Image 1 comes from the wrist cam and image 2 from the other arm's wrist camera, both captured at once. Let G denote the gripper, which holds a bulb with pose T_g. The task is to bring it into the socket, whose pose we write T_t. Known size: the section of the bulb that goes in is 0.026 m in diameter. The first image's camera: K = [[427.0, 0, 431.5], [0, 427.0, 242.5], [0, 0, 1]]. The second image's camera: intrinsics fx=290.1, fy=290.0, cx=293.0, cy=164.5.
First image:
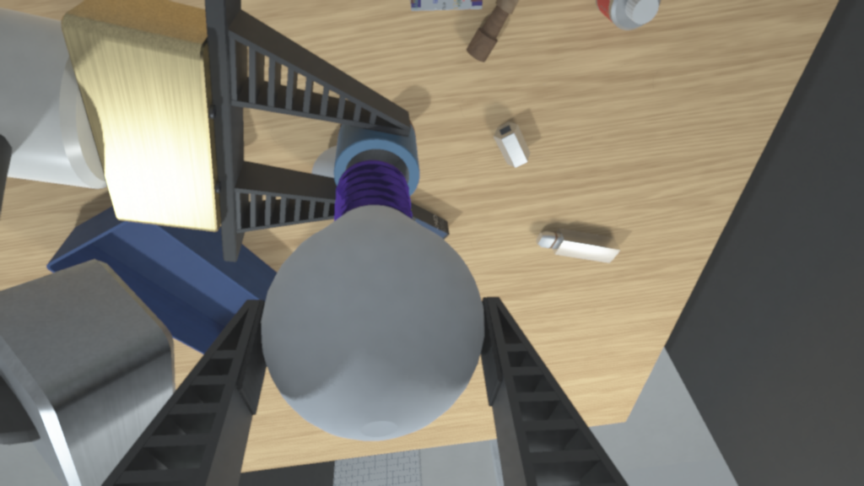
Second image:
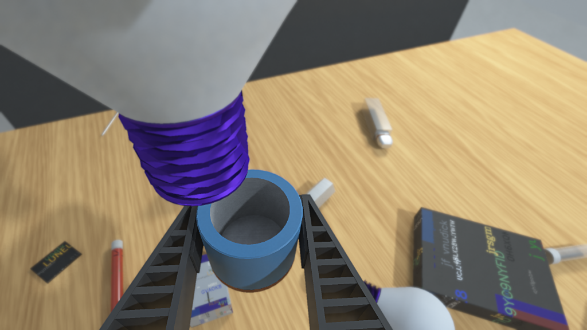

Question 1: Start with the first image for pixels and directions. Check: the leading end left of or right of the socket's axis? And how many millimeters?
Left, 1.6 mm

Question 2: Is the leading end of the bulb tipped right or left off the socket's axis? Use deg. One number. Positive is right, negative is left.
-1

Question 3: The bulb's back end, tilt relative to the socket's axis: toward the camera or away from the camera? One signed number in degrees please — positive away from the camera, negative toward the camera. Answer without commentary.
-1

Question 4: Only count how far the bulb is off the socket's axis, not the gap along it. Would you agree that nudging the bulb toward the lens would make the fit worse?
Yes

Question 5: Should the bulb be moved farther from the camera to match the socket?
Yes
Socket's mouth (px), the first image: [377, 176]
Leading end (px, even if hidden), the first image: [373, 188]
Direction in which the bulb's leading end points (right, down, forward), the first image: [-0.11, -0.69, 0.72]
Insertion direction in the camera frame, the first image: [-0.09, -0.70, 0.71]
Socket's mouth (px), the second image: [250, 208]
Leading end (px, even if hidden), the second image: [201, 169]
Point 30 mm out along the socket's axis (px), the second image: [246, 145]
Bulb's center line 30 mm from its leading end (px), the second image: [173, 64]
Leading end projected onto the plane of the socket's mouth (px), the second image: [213, 218]
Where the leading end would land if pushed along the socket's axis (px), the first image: [373, 150]

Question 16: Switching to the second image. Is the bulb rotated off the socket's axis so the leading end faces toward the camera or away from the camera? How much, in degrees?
Toward, 1°
